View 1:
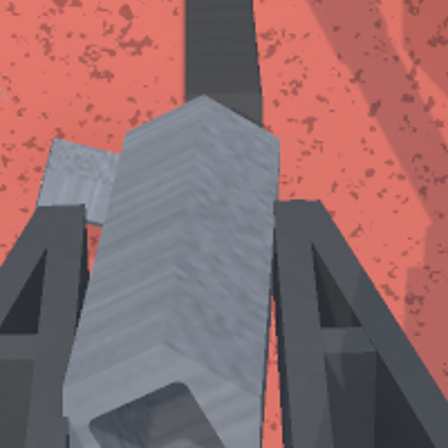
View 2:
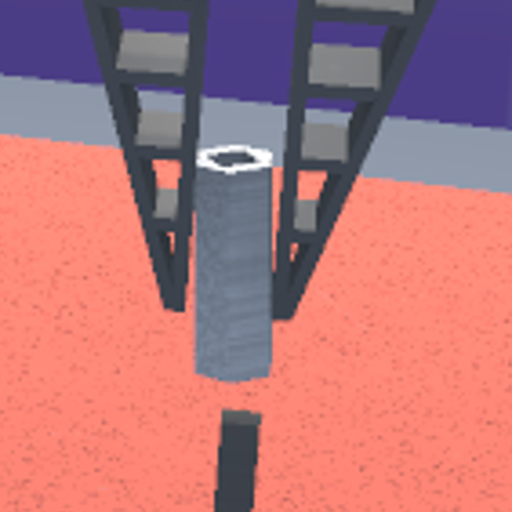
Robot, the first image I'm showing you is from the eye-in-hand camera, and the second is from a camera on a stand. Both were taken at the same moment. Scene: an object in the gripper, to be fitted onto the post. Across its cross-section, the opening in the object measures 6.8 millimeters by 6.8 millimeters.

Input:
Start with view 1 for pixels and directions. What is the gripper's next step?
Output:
Swing the object's back end 4.6 degrees right and 3.3 degrees to the near side, pivoting on its leading end. Twist it 27.9 degrees clockwise, as seen from its back end. Shift the object 1.8 mm right. Then guide it straight on.
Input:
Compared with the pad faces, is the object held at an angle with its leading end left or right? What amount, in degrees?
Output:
4.5 degrees right
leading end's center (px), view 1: (202, 174)
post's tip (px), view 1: (224, 130)
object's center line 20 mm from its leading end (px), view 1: (182, 307)
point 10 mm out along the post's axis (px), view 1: (226, 179)
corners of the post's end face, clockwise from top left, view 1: (184, 94), (262, 92), (263, 165), (186, 167)
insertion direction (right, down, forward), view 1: [-0.01, -0.25, 0.97]
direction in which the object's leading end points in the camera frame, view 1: [0.07, -0.30, 0.95]
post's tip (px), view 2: (241, 417)
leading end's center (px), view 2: (233, 367)
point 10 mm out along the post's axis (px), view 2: (245, 359)
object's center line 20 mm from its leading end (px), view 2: (233, 252)
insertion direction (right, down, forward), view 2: [-0.02, 0.96, 0.27]
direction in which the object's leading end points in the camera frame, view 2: [0.07, 0.95, 0.31]
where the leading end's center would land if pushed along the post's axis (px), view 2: (229, 416)
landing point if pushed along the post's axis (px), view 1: (201, 133)
